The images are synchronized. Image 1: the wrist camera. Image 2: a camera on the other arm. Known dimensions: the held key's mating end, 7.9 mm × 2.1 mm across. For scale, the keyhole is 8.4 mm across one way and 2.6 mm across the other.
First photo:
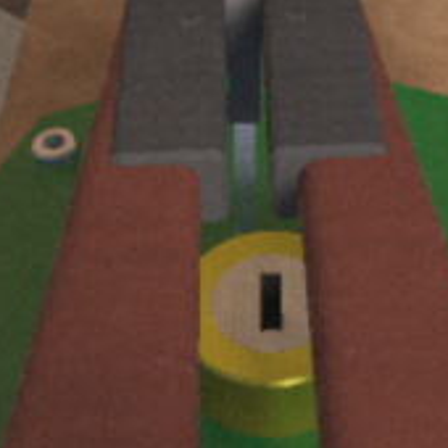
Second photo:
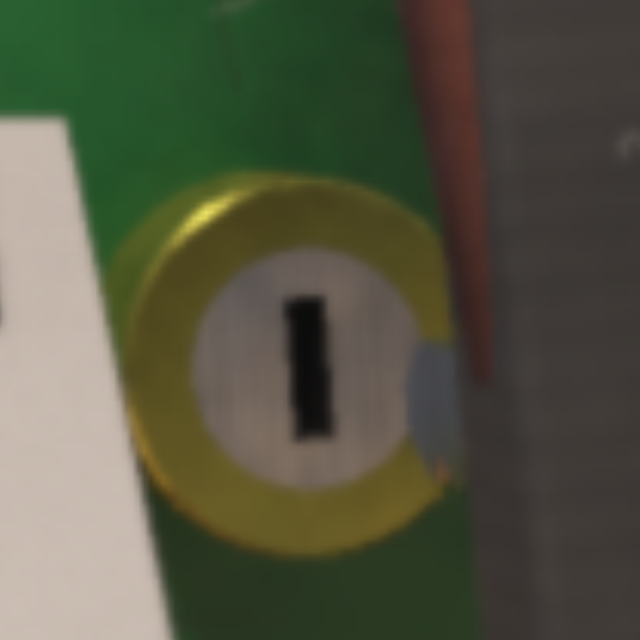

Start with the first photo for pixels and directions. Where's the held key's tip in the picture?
(245, 224)
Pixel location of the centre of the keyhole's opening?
(271, 301)
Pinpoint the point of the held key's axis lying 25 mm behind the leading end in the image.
(242, 43)
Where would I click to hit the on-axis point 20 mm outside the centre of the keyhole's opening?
(267, 170)
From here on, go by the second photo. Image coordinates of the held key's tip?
(424, 406)
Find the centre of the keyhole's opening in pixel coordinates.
(309, 368)
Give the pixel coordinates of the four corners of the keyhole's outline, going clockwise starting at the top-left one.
(282, 297), (325, 294), (335, 439), (292, 442)
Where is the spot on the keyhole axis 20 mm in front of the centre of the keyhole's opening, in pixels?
(437, 414)
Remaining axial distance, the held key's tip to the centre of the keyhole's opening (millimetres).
11.2 mm
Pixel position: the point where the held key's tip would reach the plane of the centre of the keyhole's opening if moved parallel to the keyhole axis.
(353, 380)
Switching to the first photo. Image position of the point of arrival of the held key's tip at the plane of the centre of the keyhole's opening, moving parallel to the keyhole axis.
(248, 295)
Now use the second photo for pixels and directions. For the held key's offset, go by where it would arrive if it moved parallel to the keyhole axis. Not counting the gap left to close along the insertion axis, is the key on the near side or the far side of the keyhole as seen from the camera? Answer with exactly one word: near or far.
far
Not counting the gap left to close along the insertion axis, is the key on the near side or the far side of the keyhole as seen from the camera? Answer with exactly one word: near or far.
far
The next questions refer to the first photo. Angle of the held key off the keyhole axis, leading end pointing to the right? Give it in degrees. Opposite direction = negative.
-1
